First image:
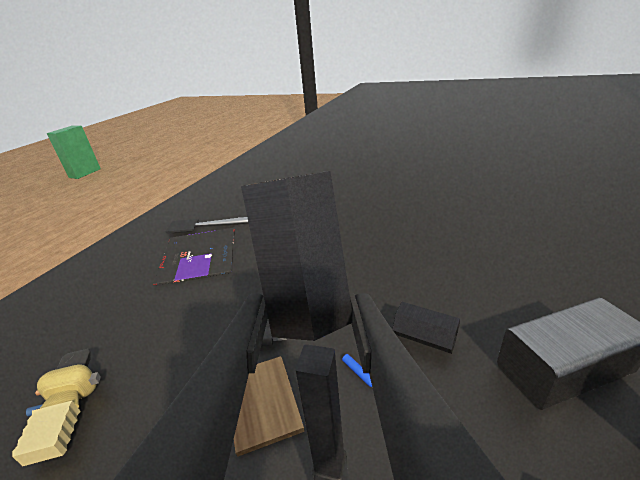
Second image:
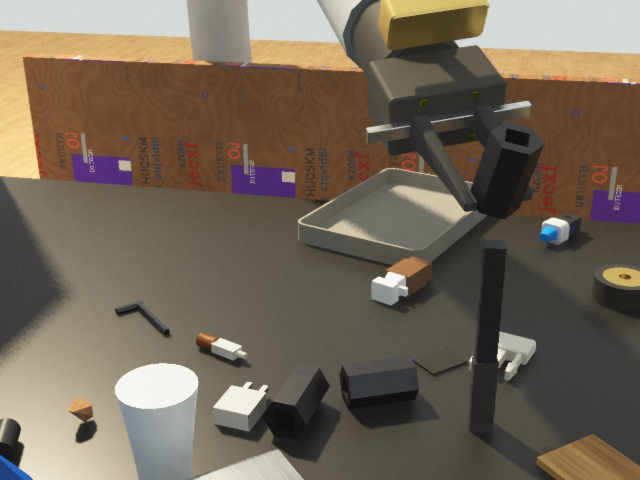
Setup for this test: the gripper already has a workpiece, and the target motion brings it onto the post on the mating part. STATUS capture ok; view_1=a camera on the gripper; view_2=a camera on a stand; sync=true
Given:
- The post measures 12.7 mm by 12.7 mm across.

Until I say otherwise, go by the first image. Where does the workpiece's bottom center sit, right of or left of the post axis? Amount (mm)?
Right, 0.5 mm
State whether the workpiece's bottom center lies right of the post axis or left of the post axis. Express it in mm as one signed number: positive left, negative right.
-0.5
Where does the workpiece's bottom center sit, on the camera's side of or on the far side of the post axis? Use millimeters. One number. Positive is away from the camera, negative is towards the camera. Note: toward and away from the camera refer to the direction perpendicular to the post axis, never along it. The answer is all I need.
-4.2
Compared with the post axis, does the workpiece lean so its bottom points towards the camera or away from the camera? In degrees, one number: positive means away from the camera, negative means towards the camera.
-21
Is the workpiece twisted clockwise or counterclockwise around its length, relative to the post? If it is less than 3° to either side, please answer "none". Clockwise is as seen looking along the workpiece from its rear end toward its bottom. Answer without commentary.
Clockwise
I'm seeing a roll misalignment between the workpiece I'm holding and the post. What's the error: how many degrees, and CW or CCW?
8° CW
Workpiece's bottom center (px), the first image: (311, 320)
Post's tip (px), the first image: (315, 359)
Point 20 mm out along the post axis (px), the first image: (310, 321)
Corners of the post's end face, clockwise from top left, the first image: (304, 343), (335, 348), (328, 376), (294, 370)
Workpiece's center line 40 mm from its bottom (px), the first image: (290, 201)
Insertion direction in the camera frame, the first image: [0.10, 0.84, 0.54]
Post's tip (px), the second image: (494, 244)
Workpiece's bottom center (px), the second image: (493, 202)
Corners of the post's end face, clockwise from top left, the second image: (482, 239), (504, 240), (507, 248), (484, 248)
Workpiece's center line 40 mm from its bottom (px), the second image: (513, 147)
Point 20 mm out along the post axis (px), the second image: (497, 212)
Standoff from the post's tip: 24.6 mm
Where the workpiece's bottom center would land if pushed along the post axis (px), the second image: (490, 241)
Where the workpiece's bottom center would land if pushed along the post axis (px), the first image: (318, 368)
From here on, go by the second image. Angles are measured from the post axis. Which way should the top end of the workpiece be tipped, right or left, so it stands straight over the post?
It should be tipped left.
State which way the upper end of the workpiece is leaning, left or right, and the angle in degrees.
Right, 12 degrees
